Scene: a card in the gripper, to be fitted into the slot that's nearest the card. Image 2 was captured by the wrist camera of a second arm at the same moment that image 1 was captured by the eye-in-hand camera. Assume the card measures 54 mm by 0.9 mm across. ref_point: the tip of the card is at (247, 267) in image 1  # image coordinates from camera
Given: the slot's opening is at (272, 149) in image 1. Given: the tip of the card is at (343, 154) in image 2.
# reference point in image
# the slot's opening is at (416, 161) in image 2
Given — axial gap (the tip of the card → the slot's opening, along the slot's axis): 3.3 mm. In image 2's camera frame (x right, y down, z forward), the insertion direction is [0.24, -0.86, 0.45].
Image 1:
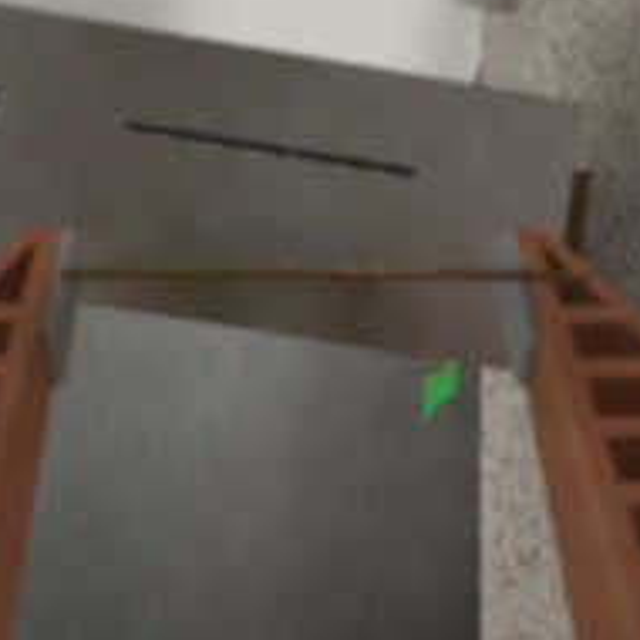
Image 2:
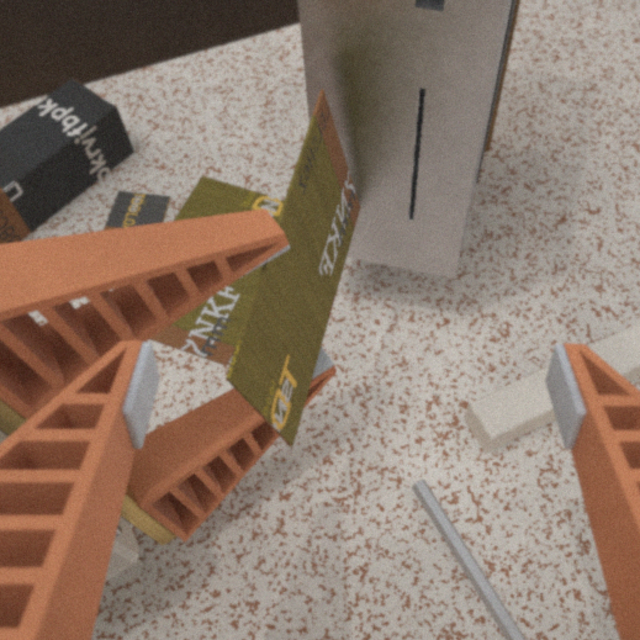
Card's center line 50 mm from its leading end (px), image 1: (286, 271)
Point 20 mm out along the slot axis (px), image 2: (401, 211)
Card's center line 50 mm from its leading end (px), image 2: (299, 298)
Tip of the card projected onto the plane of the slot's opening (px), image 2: (345, 146)
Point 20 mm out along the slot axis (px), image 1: (273, 134)
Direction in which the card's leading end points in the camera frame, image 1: [-0.15, -0.01, 0.99]
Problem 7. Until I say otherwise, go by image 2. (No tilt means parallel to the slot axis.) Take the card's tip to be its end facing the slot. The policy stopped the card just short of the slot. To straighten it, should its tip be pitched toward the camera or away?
Its tip should be pitched away from the camera.
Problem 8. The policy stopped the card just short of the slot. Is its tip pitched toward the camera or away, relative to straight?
Its tip is pitched toward the camera.
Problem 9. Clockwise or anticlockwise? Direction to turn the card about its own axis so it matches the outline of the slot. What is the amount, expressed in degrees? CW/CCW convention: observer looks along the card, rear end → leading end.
Clockwise, 9°
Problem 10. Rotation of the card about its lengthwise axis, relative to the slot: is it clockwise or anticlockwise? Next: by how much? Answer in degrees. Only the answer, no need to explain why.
Anticlockwise, 9°
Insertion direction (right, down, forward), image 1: [-0.04, 0.01, 1.00]
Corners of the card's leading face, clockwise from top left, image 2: (322, 92), (325, 92), (360, 204), (357, 204)
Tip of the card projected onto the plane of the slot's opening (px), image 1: (247, 267)
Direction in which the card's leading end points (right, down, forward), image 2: [0.24, -0.91, 0.34]
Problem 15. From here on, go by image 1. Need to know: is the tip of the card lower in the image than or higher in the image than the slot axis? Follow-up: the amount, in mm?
Lower, 21.6 mm
